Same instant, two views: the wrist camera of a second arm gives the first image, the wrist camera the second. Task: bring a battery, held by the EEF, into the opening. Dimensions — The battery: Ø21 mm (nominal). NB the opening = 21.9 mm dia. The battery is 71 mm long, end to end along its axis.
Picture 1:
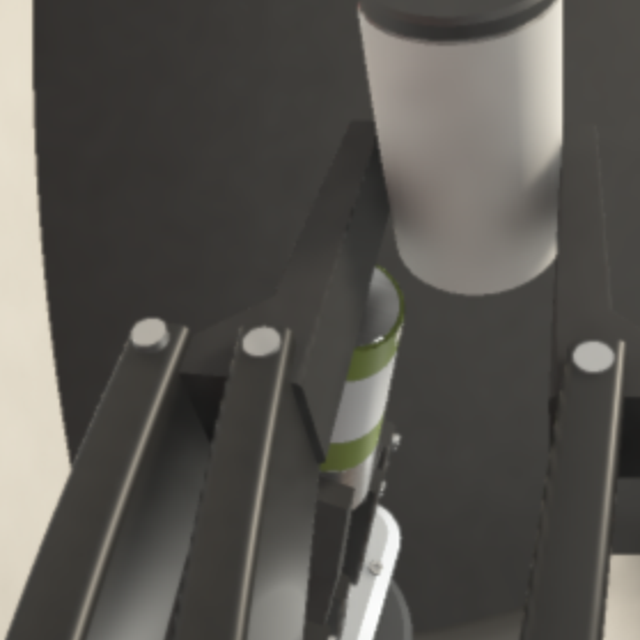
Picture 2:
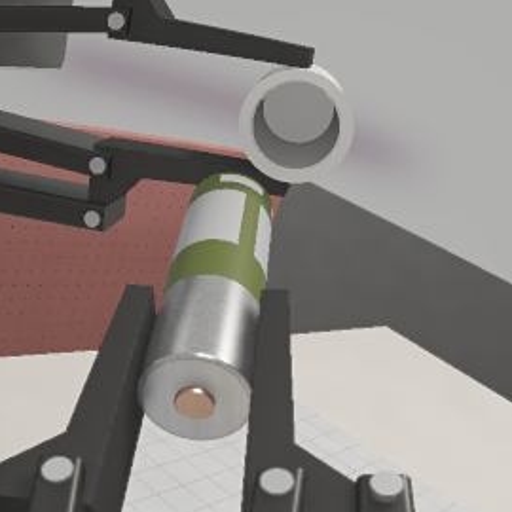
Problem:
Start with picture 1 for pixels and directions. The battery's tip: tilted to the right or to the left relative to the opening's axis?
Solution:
right
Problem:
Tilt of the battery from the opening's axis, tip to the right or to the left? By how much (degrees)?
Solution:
14 degrees right
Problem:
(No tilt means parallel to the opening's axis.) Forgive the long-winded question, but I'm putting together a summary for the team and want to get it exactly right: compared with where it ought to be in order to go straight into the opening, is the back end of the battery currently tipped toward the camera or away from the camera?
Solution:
Away
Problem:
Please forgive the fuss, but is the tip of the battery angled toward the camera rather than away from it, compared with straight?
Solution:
Yes
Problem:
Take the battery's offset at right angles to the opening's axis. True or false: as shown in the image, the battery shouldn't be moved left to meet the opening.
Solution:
True
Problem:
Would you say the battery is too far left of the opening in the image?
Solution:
Yes
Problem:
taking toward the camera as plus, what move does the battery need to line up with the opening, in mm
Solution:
-6 mm
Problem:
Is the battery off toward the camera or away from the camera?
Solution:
toward the camera
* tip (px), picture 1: (344, 300)
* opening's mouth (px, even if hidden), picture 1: (479, 231)
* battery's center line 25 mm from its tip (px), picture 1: (335, 376)
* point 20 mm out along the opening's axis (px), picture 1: (486, 305)
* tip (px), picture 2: (231, 209)
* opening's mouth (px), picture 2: (296, 126)
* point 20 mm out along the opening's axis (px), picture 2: (294, 137)
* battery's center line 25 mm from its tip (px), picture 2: (220, 262)
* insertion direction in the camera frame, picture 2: [-0.03, -0.32, 0.95]
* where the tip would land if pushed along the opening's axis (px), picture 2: (233, 204)
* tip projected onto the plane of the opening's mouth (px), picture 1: (339, 280)
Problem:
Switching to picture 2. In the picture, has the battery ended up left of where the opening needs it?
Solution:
Yes
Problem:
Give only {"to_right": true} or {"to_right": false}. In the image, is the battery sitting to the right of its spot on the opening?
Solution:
{"to_right": false}
